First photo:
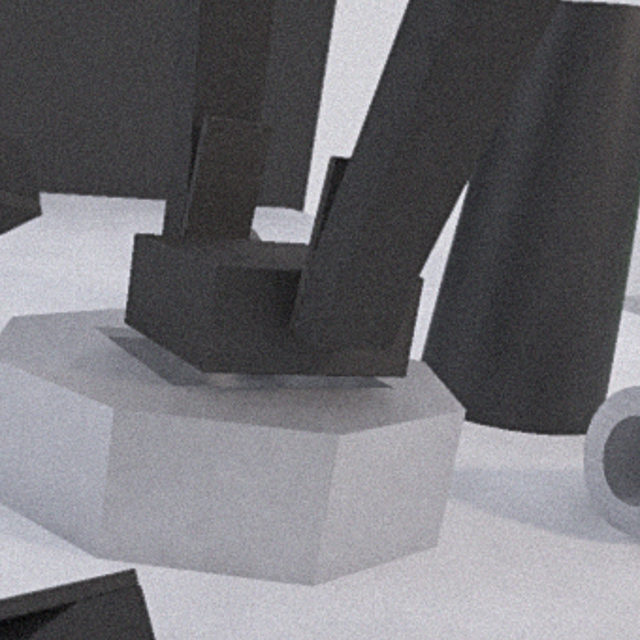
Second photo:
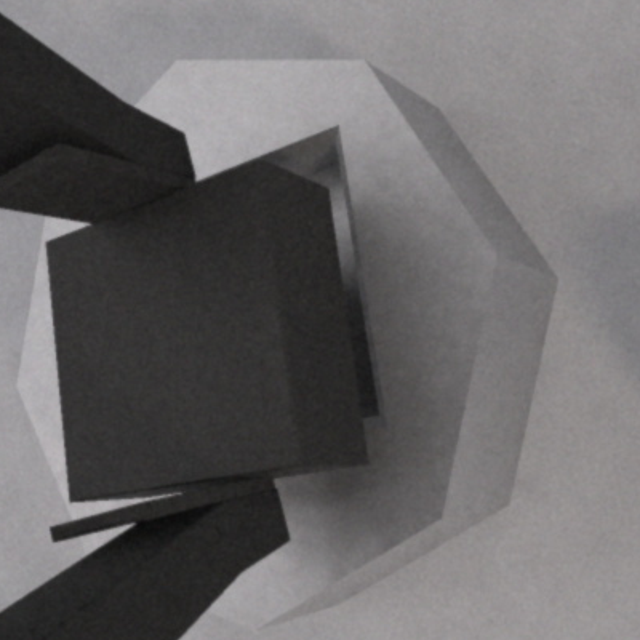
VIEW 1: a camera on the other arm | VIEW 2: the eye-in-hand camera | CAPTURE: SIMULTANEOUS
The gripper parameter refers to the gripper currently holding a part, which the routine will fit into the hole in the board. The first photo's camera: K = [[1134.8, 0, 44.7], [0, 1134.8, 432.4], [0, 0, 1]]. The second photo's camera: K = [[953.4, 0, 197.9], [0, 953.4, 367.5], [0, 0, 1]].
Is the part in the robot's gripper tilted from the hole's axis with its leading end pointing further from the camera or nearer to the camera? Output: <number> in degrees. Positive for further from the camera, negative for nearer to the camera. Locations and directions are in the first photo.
-1
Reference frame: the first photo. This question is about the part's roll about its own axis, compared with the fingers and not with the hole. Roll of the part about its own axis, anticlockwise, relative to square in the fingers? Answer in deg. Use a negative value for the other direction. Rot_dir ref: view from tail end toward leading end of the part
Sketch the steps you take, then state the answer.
Across its leading end, its midline runs from [159, 346] to [348, 352]
Square in the fingers, that would run from [163, 348] to [343, 350]
So it's rolled about 5° clockwise
So: -5
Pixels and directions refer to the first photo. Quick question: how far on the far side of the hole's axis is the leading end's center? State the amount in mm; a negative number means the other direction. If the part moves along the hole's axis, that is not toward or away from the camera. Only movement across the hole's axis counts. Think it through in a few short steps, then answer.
The first photo: leading end at [256, 349], hole at [234, 355]
The second photo: leading end at [234, 352], hole at [236, 307]
Let g be the gap along the axis, d the offset away from the first photo's camera, and s the offset to the right in the first photo
s ≈ 4.6 mm
In the first photo it looks 1.9 mm out along the axis: 0.98 g + 0.22 d = 1.9
In the second photo it looks 7.7 mm across the axis (down is positive): -0.99 d + 0.11 s = 7.7
Solving: g = 3.6 mm, d = -7.3 mm
So: -7.3
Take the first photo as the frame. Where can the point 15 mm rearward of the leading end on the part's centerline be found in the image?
[266, 281]
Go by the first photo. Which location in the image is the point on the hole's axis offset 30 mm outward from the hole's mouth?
[253, 223]
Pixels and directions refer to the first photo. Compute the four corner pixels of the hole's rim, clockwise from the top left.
[103, 328], [280, 333], [382, 385], [178, 383]
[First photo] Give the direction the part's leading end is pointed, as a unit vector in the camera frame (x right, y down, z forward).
[-0.09, 0.95, 0.28]
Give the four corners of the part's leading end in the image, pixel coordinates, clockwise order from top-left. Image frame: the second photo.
[123, 260], [330, 188], [370, 464], [148, 497]
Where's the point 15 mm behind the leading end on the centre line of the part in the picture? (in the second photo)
[181, 344]
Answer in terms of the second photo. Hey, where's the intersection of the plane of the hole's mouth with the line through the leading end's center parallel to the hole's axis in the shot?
[245, 353]
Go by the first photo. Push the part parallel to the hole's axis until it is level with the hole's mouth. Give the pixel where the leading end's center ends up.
[254, 365]
